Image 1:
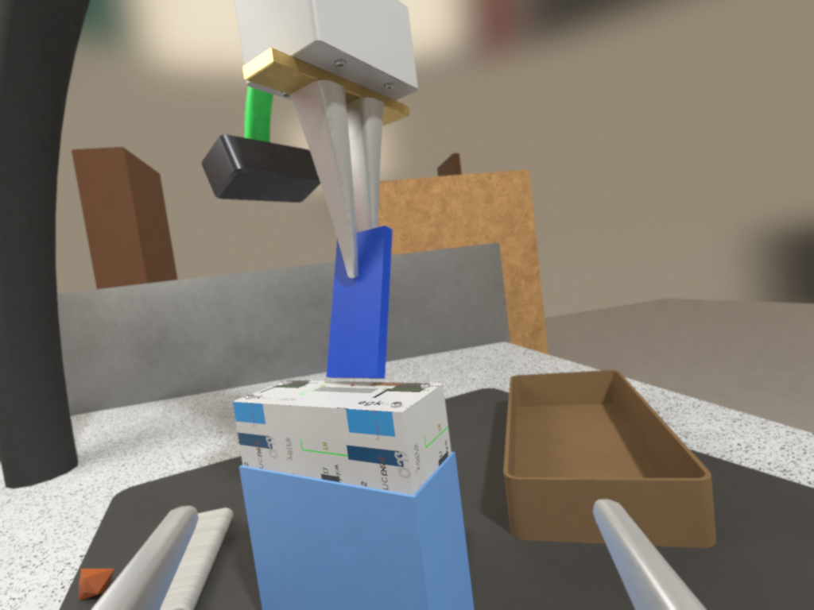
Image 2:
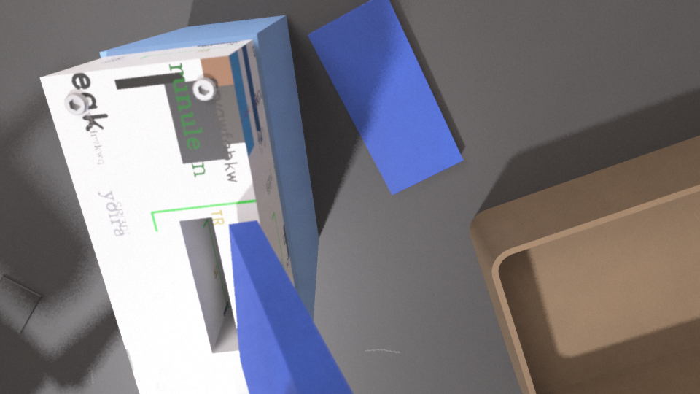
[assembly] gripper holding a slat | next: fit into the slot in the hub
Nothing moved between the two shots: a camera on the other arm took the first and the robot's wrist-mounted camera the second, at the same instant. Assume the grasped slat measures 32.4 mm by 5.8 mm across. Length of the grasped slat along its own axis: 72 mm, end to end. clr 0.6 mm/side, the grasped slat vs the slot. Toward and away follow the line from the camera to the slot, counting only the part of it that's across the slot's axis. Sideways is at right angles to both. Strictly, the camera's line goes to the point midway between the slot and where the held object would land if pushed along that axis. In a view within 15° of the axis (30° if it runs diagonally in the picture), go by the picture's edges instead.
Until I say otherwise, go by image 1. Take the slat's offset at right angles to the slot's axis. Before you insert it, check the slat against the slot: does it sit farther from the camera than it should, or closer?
Farther

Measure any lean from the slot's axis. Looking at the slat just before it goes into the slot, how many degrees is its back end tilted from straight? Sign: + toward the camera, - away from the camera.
-15°

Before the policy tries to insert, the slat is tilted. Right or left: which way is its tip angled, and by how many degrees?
Left, 12 degrees

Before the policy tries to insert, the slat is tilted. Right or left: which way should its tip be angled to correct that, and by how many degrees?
Right, 12 degrees

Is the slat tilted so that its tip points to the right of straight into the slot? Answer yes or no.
no

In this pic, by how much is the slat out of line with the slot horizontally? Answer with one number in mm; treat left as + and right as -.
-5.3 mm

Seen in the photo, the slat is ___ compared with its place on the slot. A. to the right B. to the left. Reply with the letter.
A

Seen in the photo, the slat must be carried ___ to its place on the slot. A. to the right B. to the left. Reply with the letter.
B
